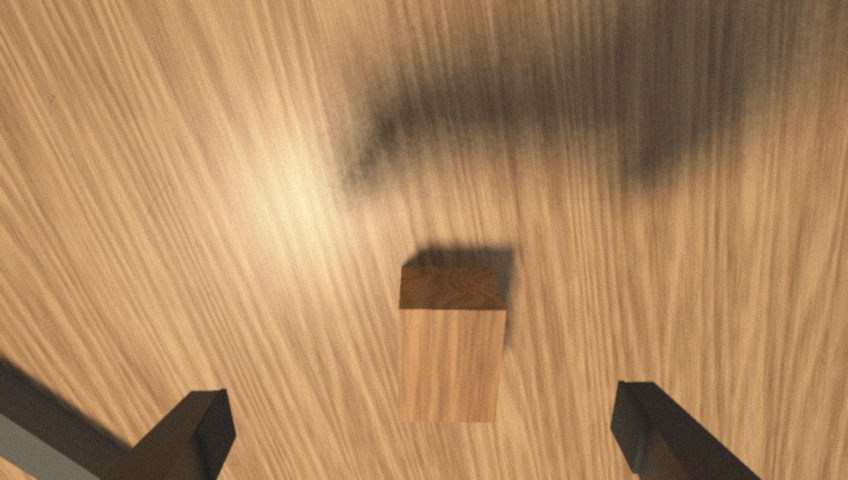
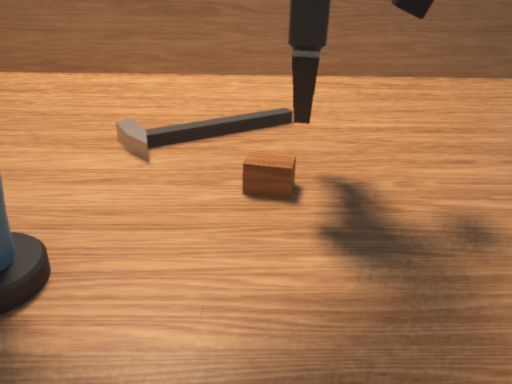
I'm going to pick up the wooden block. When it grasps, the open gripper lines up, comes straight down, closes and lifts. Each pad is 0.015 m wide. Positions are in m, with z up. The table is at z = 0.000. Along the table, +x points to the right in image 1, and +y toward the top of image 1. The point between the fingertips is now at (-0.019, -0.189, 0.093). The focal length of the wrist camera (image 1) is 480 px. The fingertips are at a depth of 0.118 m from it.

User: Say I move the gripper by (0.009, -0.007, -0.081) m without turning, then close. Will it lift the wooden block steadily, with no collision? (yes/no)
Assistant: yes

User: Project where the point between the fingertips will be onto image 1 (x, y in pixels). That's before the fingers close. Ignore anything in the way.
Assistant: (443, 279)

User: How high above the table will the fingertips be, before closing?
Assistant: 0.012 m

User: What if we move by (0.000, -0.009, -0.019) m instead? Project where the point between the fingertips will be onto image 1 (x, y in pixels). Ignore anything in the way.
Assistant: (422, 386)

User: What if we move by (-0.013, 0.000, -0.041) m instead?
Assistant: (380, 319)

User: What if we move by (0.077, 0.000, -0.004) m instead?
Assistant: (723, 392)

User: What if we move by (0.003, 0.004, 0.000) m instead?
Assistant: (437, 395)
